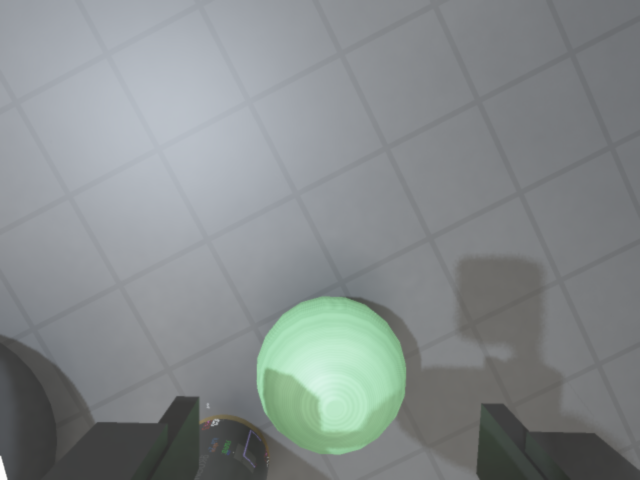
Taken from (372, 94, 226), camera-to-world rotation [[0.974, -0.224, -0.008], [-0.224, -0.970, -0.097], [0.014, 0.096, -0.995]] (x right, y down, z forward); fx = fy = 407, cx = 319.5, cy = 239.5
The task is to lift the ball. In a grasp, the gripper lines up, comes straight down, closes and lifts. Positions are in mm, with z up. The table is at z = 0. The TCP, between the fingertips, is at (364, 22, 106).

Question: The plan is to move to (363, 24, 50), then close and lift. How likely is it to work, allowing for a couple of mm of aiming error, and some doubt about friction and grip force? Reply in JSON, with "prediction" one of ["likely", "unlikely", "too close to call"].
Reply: {"prediction": "too close to call"}

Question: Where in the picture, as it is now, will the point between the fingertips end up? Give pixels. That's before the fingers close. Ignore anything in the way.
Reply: (329, 357)
